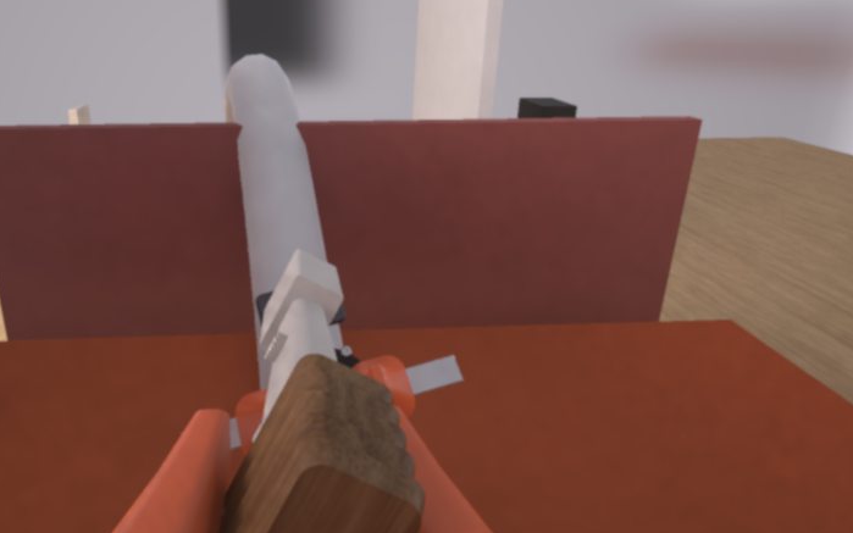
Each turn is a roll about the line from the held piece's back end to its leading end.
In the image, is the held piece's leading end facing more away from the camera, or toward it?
Away
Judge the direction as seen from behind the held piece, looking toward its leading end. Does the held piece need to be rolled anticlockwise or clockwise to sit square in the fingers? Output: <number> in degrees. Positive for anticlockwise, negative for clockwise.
28
